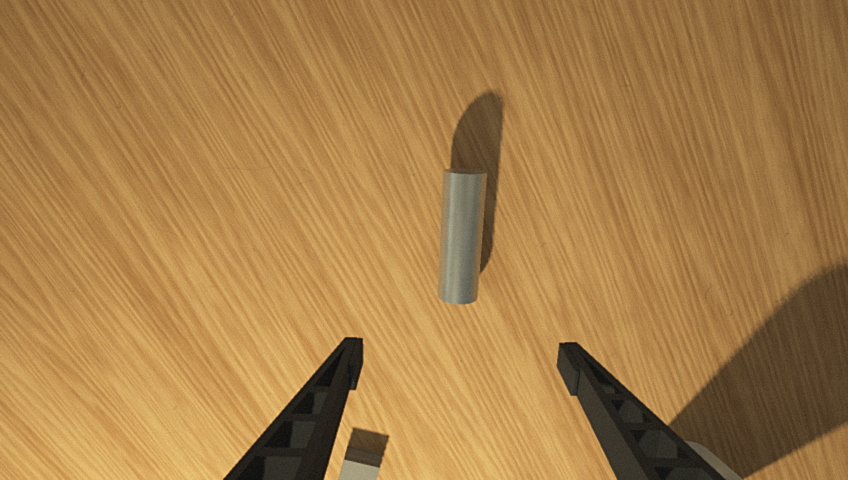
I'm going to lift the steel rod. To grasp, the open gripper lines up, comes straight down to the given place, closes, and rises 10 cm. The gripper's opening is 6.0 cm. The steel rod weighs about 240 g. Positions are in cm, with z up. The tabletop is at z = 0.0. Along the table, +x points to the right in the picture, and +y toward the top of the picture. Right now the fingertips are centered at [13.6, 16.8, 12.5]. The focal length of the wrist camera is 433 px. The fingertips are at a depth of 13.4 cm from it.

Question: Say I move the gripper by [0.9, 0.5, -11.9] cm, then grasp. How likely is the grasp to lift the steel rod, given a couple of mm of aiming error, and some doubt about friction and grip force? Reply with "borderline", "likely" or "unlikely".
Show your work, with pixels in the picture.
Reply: Open fingertips: [410, 232] and [515, 234]
Their height above the table: 0.6 cm
Way in: clear.
The fingers overlap it by 1.7 cm from their tips.
Width at the pads: 2.2 cm
Once gripped, the pads press on it head-on.
Weight: about 240 g
Center of mass: [461, 236], 0.0 cm horizontally from the middle of where it's gripped
The pads can hold that.
Answer: likely

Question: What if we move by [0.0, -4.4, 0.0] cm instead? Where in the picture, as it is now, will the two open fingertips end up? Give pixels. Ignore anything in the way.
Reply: [368, 463] and [546, 468]

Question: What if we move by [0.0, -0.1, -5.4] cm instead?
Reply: [382, 285] and [522, 288]

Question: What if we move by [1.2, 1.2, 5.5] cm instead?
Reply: [378, 450] and [713, 459]

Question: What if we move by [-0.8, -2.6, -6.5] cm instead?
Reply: [370, 327] and [498, 329]
